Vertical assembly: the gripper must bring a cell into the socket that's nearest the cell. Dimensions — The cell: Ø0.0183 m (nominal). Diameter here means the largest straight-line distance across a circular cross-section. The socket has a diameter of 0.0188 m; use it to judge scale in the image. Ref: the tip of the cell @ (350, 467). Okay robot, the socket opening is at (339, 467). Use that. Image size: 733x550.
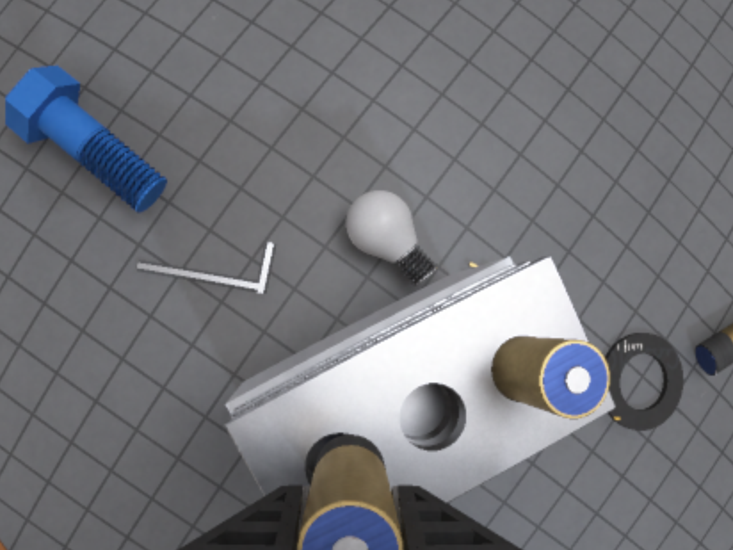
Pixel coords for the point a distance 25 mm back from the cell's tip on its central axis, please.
(350, 492)

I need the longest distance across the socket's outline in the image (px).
69

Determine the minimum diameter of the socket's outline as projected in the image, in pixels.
67

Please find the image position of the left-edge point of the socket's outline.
(304, 467)

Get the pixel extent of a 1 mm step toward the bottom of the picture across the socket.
3.6

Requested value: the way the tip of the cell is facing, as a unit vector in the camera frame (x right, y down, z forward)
[0.00, -0.17, 0.99]

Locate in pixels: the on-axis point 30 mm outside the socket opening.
(349, 495)

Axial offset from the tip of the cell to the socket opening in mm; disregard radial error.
Can't tell exactly from nearly end-on: about 0 to 17 mm. A look from the side would help.

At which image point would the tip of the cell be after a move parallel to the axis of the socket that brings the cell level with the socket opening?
(349, 465)

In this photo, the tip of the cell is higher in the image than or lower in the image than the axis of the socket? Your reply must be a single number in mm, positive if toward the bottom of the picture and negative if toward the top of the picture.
0

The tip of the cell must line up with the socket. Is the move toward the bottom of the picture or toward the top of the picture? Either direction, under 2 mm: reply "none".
none

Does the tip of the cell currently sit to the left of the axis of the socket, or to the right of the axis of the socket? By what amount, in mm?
3 mm right

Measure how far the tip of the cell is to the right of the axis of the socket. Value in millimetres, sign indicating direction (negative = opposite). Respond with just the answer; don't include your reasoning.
3

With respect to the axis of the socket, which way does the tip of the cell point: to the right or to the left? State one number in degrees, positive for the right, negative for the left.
5
